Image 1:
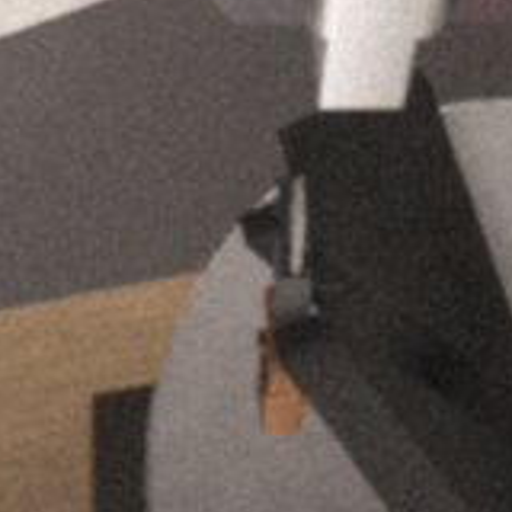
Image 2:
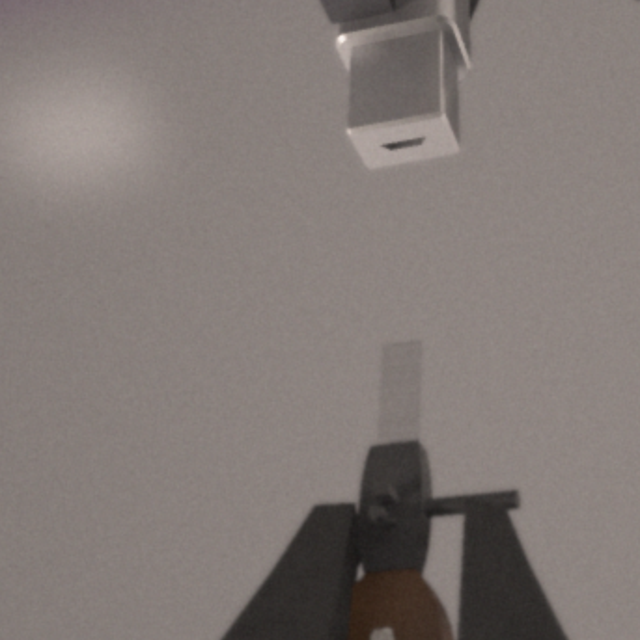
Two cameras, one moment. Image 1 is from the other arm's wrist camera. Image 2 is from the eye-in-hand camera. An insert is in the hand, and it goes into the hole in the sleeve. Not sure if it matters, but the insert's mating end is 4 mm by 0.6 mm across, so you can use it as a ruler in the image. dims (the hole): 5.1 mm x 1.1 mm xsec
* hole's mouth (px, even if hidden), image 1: [356, 48]
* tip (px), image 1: [300, 196]
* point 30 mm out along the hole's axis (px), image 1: [329, 227]
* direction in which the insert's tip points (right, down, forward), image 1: [0.01, -0.54, -0.84]
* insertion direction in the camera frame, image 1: [0.02, -0.51, -0.86]
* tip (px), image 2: [403, 343]
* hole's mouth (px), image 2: [404, 144]
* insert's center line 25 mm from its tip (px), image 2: [391, 605]
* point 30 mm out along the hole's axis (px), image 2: [403, 406]
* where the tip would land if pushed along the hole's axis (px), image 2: [404, 165]
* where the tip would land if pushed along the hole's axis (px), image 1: [315, 61]
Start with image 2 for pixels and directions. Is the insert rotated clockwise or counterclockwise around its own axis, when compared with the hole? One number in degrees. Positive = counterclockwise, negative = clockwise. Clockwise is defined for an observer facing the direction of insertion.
0
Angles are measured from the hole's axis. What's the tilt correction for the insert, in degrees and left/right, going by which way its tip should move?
2° left
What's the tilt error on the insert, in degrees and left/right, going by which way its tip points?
2° right
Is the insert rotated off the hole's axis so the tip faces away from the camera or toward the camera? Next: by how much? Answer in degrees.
toward, 1°
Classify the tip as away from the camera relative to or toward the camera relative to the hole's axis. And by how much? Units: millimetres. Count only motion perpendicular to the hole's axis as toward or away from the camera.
away, 3.2 mm
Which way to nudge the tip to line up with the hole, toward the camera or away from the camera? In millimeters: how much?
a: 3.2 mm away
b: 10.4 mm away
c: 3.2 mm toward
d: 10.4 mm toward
c
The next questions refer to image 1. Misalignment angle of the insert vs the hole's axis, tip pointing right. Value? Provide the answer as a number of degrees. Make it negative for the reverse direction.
0
